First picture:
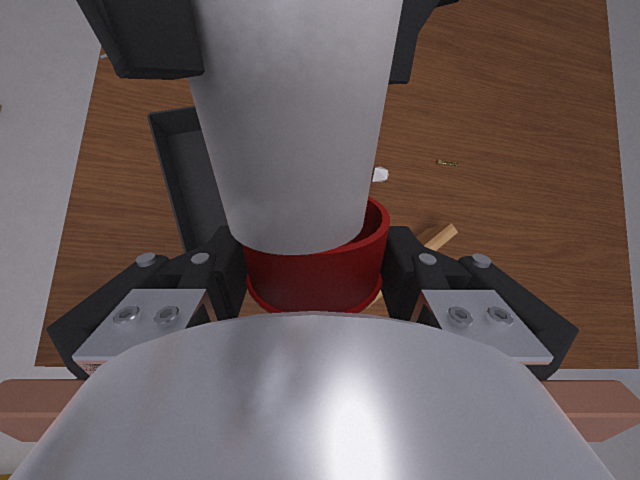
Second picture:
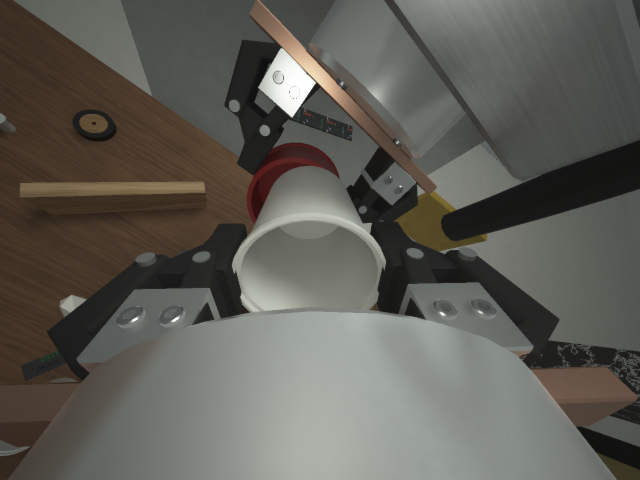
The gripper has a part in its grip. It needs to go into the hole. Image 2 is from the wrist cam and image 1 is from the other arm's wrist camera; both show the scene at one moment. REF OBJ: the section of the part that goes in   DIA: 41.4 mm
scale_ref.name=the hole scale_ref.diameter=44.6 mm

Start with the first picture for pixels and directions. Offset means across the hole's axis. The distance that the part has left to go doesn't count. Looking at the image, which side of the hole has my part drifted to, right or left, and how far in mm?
Left, 5.5 mm
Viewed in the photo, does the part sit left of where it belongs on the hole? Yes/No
Yes
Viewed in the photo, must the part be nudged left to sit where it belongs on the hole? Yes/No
No
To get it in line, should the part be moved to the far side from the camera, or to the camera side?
To the far side from the camera, 4.2 mm.
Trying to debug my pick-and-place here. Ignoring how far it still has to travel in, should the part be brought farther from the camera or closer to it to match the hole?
Farther
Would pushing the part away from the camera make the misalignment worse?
No
